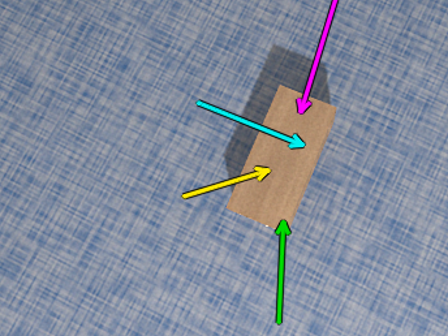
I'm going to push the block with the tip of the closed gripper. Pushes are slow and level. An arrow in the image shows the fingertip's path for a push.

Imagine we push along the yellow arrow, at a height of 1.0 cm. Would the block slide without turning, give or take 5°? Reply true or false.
false
